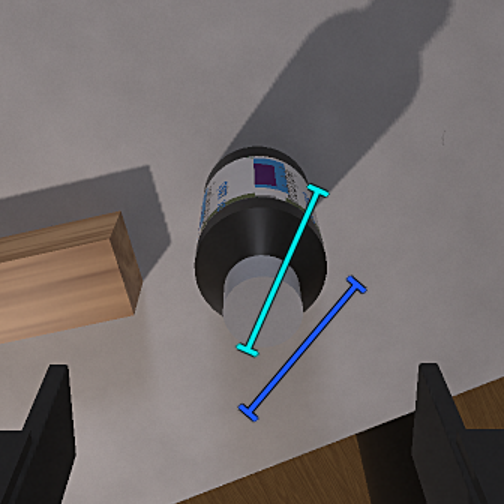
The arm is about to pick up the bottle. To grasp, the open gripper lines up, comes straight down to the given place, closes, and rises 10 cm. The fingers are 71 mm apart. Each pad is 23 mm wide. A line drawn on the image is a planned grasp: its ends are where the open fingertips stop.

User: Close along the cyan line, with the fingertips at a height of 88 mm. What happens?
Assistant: It's held firmly, and lifts cleanly.
